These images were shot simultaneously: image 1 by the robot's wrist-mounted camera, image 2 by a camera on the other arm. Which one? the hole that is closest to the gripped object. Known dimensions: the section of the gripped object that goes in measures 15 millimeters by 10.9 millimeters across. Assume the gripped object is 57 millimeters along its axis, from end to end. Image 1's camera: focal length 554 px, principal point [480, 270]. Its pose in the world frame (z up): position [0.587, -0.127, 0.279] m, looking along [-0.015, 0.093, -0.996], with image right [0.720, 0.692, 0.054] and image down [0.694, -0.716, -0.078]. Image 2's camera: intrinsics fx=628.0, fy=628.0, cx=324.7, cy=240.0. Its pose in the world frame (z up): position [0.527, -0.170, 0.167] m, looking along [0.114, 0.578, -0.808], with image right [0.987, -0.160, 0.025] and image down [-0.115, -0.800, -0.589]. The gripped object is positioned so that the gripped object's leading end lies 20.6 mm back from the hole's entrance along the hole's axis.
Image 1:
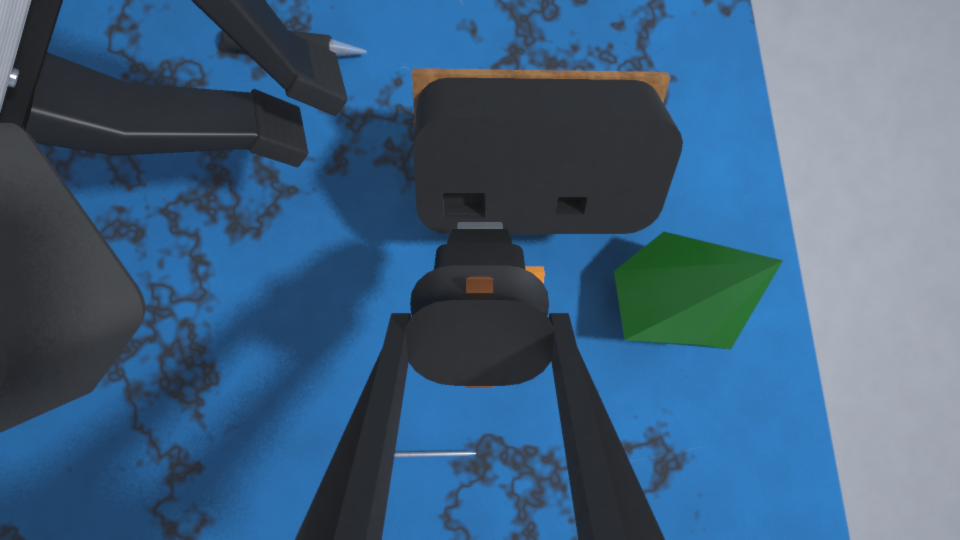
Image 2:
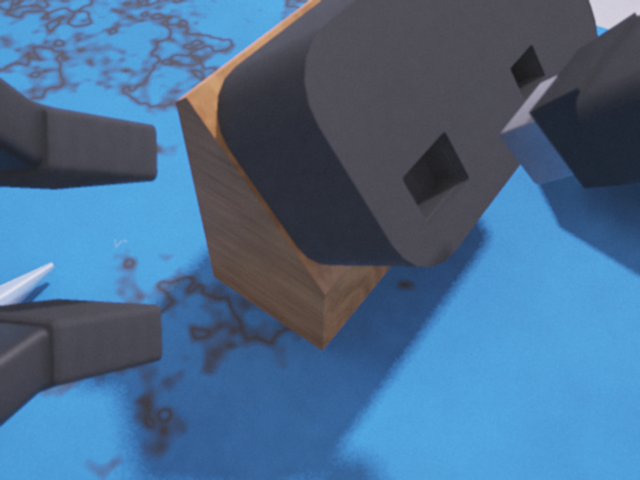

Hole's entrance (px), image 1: [464, 205]
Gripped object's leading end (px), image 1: [479, 235]
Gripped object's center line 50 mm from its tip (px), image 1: [479, 328]
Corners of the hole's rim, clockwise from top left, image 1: [442, 193], [486, 193], [484, 218], [443, 218]
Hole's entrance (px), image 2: [437, 178]
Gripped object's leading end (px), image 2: [536, 134]
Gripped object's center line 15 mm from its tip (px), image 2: [615, 104]
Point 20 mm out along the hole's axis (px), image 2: [528, 166]
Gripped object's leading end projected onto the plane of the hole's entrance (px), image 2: [442, 150]
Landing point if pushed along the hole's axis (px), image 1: [477, 198]

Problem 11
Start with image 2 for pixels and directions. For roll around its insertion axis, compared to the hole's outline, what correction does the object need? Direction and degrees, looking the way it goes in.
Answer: Clockwise 2°

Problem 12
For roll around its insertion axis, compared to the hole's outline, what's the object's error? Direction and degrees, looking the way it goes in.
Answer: Counterclockwise 2°

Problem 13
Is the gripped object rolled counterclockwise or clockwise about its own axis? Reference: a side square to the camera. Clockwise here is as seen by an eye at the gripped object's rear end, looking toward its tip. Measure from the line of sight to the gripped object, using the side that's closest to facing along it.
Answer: Counterclockwise

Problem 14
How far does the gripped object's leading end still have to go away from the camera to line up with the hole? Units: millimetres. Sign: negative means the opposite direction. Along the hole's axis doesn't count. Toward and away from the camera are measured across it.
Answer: -2.4

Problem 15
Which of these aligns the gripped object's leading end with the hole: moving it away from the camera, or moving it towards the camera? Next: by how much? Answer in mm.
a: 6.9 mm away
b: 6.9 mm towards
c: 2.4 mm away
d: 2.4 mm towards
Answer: d

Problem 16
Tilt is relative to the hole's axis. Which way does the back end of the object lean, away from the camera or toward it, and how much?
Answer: Toward the camera, 8 degrees.

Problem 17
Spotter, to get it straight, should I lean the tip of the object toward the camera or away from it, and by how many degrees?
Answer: Toward the camera, 8°

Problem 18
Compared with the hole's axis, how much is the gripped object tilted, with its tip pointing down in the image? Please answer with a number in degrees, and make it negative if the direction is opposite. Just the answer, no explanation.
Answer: +9
